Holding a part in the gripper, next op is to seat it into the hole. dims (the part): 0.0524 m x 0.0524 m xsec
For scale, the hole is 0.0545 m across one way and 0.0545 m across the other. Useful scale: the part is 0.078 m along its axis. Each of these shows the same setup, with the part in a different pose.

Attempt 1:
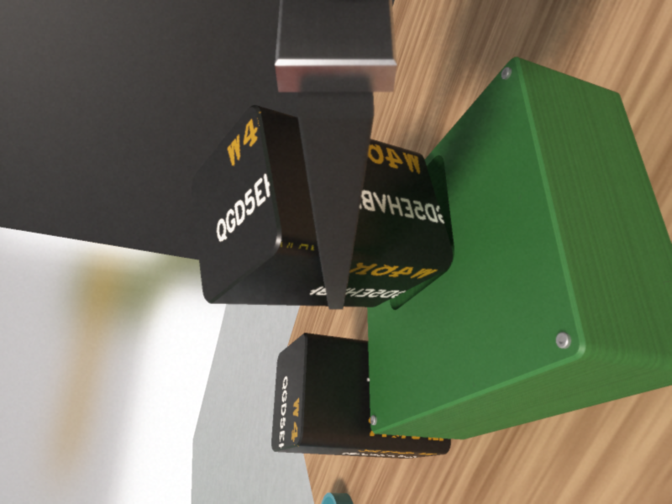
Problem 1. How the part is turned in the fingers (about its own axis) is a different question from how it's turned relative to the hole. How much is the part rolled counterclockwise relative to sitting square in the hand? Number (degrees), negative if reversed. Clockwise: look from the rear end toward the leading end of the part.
2
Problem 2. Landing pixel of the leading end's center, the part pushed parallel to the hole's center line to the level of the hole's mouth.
(418, 237)

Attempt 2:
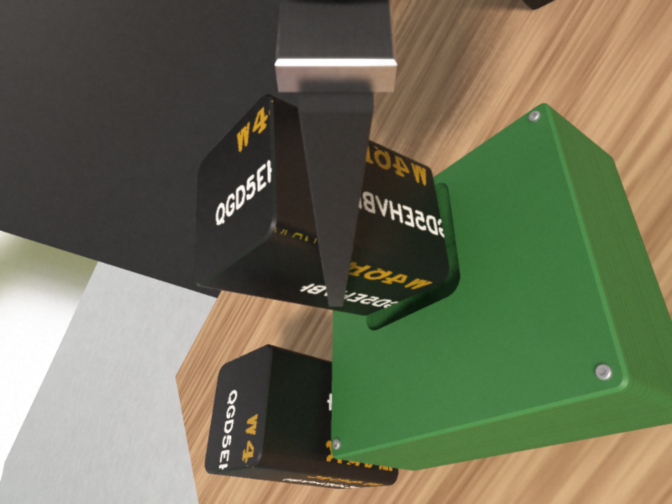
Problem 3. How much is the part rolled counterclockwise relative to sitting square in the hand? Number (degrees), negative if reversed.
0
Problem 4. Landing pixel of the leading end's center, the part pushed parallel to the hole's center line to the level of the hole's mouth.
(410, 250)

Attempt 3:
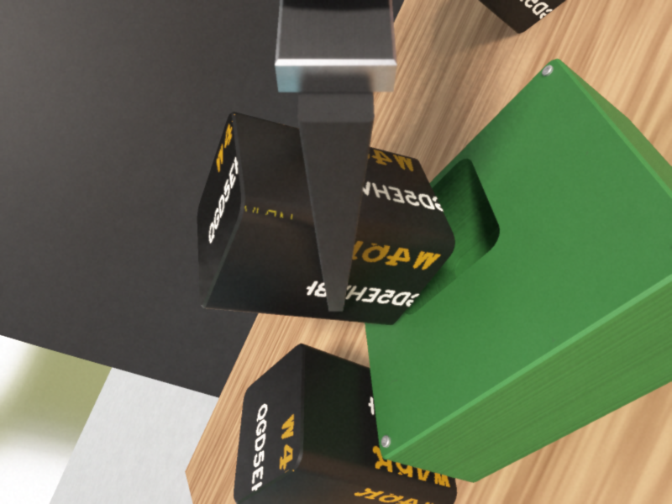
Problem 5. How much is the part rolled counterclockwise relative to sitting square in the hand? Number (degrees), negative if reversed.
17
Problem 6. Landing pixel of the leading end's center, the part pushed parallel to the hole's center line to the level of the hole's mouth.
(426, 253)

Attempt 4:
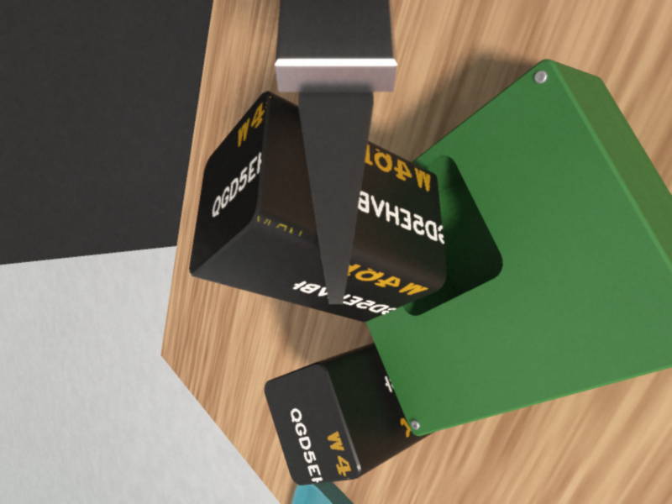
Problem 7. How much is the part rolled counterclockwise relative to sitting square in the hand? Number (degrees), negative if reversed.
-1
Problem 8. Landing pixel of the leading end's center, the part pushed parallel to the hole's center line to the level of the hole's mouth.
(415, 246)

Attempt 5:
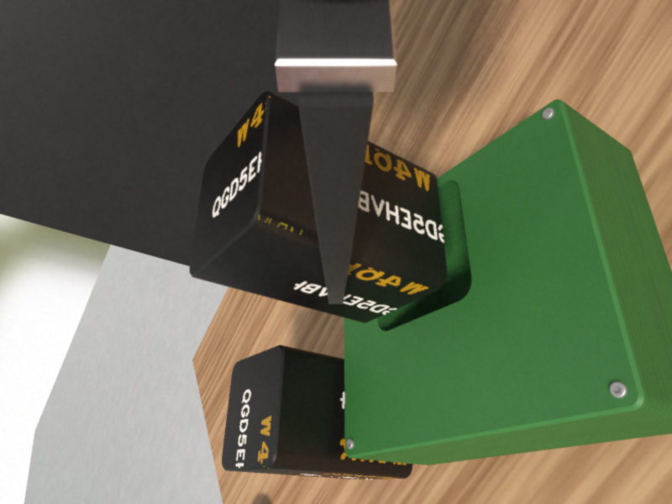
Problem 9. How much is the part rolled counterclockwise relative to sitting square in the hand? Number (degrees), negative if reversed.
0
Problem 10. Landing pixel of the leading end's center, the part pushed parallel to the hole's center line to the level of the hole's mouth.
(416, 256)

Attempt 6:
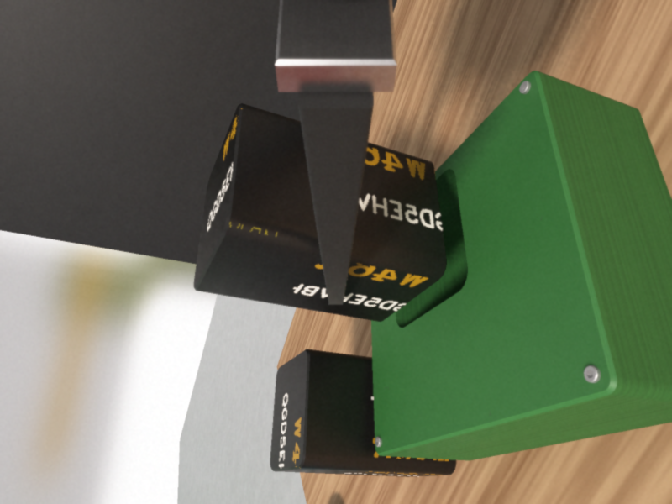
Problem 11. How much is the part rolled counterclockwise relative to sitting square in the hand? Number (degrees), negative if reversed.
2
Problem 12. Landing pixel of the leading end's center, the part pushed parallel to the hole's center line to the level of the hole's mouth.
(429, 249)

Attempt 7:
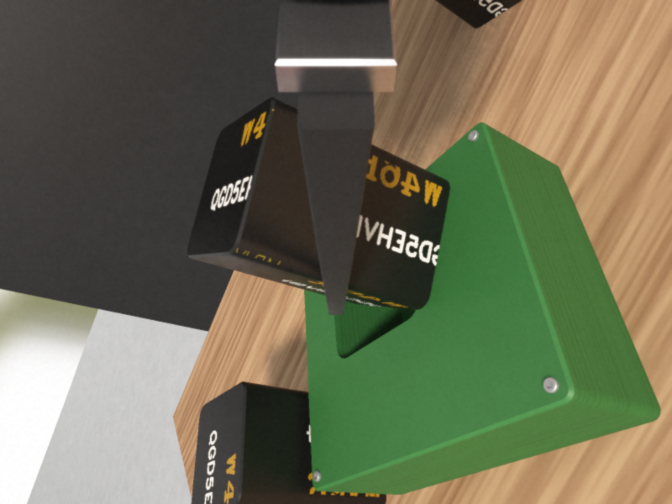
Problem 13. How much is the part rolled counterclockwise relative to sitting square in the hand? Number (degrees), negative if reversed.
-22
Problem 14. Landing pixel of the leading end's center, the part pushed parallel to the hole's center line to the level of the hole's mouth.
(399, 246)

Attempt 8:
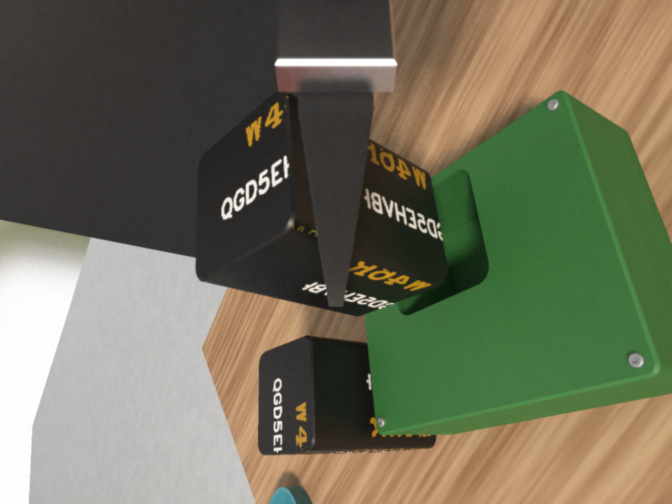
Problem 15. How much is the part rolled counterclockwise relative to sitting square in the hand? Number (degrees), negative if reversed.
1
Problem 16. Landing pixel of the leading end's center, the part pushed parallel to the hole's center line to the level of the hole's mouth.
(429, 255)
